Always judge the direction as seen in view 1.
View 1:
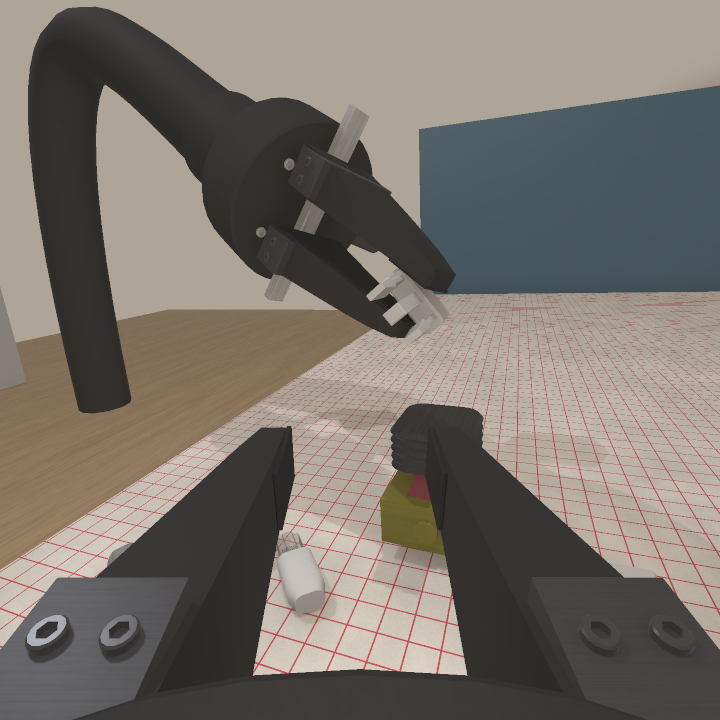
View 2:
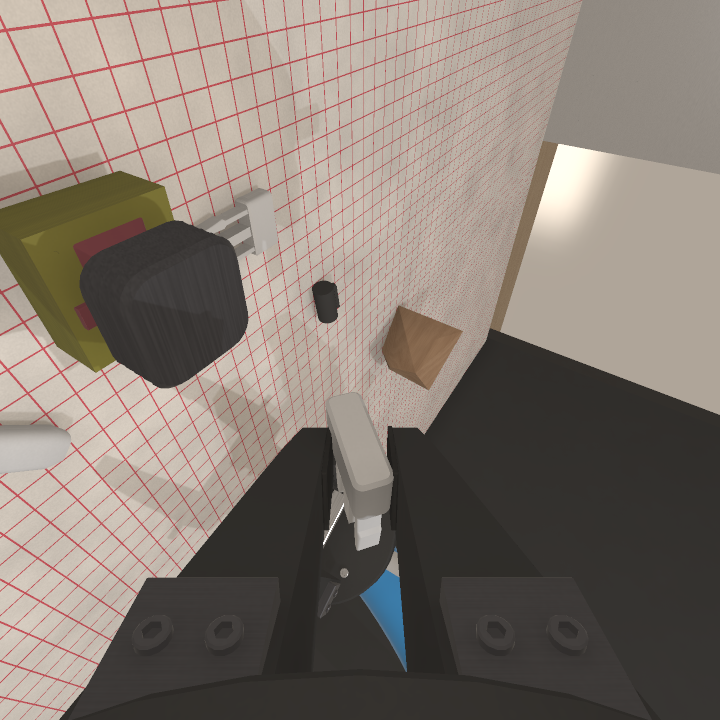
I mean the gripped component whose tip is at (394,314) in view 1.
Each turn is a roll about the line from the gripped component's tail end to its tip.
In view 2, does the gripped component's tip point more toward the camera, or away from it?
Away
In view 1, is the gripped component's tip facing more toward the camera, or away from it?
Toward
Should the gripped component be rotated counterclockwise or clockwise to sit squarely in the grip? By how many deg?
Counterclockwise, 18 deg
